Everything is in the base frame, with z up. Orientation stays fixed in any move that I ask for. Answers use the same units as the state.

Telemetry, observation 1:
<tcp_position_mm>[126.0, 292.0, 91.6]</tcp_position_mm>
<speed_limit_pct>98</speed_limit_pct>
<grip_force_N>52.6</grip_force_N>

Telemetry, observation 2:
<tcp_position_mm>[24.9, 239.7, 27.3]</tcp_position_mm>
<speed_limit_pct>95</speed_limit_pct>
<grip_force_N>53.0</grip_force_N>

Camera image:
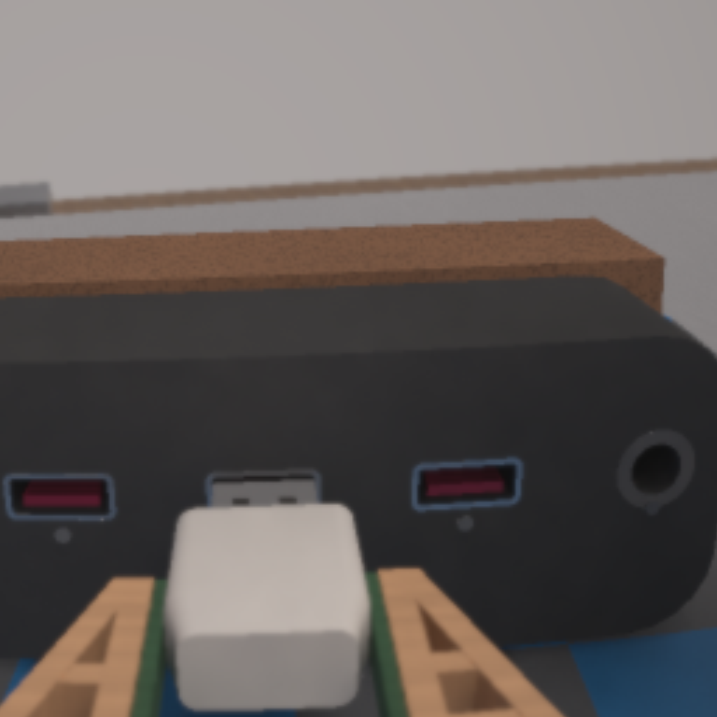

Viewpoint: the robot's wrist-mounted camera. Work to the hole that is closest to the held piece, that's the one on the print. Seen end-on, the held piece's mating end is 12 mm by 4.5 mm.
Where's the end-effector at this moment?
[24.9, 239.7, 27.3]
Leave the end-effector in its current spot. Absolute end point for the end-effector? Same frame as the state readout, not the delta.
[24.9, 239.7, 27.3]
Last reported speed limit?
95%
